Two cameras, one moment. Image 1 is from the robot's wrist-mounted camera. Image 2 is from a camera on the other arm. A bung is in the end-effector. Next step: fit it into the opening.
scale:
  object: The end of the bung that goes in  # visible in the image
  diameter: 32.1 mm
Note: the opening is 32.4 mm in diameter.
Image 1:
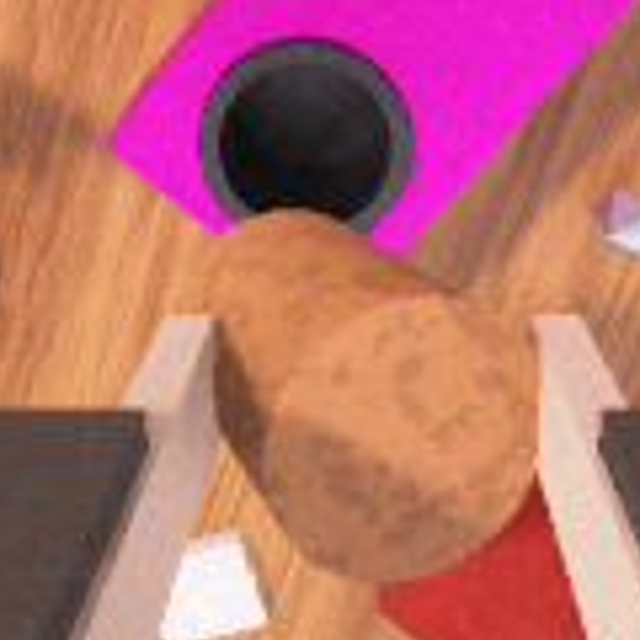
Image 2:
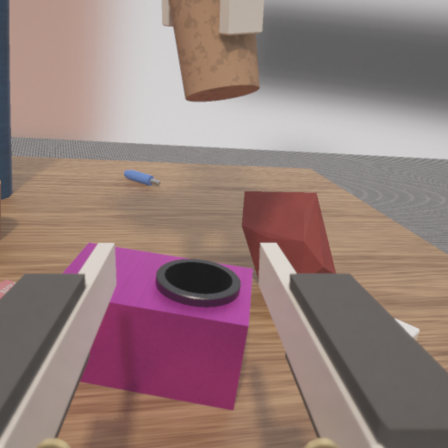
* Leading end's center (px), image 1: (283, 319)
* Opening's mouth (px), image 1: (305, 148)
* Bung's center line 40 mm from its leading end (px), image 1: (400, 433)
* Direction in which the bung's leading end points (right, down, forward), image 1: [-0.38, -0.32, 0.87]
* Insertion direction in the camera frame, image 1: [-0.01, -0.38, 0.93]
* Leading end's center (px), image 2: (222, 94)
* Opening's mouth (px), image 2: (198, 277)
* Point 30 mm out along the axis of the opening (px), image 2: (206, 217)
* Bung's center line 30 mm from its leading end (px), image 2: (213, 17)
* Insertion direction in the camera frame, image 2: [-0.10, 0.91, 0.40]
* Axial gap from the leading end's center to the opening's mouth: 84.0 mm
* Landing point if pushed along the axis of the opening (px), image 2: (198, 277)
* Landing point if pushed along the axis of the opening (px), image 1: (305, 148)
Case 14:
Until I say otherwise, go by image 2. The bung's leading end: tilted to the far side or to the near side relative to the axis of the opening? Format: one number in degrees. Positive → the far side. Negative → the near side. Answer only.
-17
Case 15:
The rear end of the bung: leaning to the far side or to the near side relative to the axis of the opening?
Far side
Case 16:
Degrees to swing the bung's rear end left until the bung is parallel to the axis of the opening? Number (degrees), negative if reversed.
-14
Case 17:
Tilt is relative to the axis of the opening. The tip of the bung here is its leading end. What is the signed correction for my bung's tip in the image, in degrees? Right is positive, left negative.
-14°
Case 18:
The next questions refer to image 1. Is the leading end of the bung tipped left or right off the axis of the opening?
Left
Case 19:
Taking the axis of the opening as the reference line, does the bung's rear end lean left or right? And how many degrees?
Right, 21°
